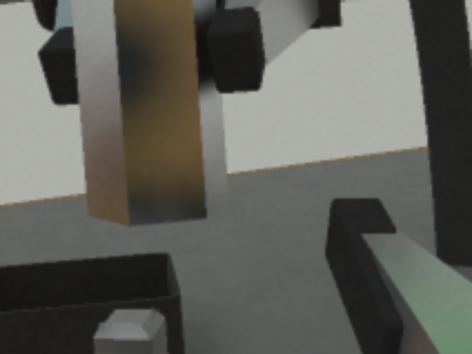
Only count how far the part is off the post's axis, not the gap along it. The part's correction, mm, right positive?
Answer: -6.0 mm
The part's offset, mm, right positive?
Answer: 6.0 mm
